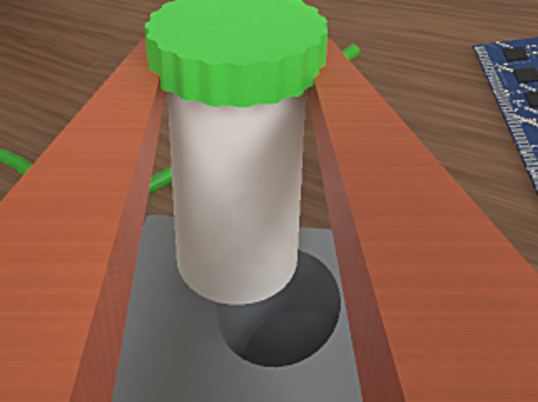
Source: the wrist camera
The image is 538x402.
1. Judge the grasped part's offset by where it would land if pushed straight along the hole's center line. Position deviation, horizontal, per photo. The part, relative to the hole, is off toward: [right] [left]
Left
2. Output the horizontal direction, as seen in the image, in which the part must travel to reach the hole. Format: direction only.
right
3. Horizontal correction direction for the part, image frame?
right
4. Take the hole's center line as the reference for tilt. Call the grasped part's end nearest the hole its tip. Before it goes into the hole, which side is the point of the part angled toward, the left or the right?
It's angled toward the left.
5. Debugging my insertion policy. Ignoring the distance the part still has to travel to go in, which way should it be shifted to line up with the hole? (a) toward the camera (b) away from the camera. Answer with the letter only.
a
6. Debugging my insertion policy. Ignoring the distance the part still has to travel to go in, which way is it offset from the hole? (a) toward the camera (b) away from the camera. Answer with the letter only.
b
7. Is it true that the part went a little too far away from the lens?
Yes
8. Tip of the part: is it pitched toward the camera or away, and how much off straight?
Toward, 4.8°
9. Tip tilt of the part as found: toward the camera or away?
As found, the tip is tilted 4.8° toward the camera.
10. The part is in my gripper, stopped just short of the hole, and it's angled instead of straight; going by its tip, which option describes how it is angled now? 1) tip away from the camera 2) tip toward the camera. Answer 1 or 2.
2
